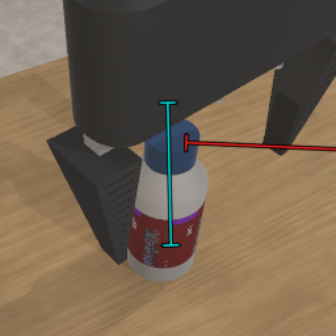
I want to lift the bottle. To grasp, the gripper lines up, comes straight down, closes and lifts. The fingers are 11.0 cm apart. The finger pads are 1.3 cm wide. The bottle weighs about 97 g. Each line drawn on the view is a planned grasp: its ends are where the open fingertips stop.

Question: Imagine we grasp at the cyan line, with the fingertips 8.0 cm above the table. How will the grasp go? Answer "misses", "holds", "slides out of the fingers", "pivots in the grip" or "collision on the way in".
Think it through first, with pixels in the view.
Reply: Open fingertips: (170, 245) and (167, 102)
Way in: clear.
The fingers overlap it by 2.2 cm from their tips.
Width at the pads: 3.4 cm
Once gripped, the pads press on it about 30° from head-on.
Weight: about 97 g
Center of mass: (164, 209), 0.1 cm horizontally from the middle of where it's gripped
The pads can hold that.
Answer: holds
